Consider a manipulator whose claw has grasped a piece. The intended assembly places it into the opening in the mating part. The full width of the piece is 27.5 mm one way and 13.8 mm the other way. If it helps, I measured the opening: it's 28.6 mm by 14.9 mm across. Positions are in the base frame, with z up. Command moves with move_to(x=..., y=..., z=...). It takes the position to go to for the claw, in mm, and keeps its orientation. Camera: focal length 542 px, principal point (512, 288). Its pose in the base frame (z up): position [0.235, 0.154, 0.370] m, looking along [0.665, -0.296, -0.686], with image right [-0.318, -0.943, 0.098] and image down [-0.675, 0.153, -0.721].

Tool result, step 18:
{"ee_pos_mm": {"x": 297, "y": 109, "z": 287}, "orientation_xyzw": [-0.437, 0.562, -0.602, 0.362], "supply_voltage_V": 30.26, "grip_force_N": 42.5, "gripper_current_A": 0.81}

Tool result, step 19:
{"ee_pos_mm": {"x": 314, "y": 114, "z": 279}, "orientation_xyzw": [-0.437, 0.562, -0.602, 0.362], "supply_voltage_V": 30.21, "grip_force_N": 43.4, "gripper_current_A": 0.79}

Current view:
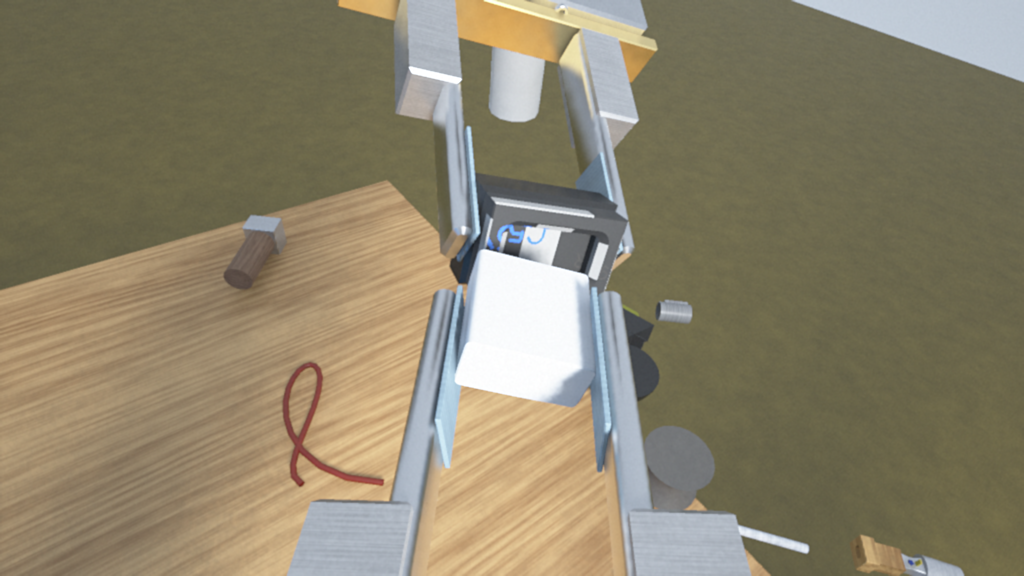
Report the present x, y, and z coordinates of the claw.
{"x": 314, "y": 114, "z": 279}
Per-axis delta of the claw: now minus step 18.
{"x": 17, "y": 5, "z": -8}
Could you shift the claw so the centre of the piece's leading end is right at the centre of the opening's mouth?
move_to(x=328, y=101, z=272)
